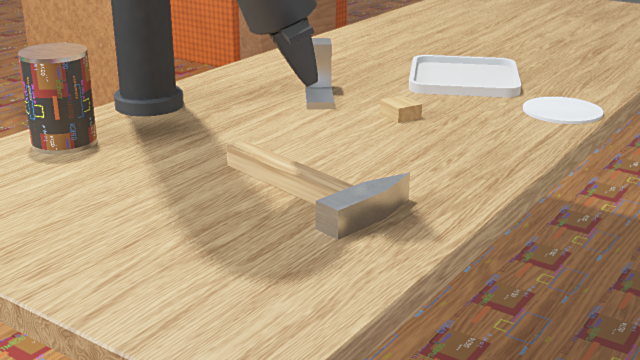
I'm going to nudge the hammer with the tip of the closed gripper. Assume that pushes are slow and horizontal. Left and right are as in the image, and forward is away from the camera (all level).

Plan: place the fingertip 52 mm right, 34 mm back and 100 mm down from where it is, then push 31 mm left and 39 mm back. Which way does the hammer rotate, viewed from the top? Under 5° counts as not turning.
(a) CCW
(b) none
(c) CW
a
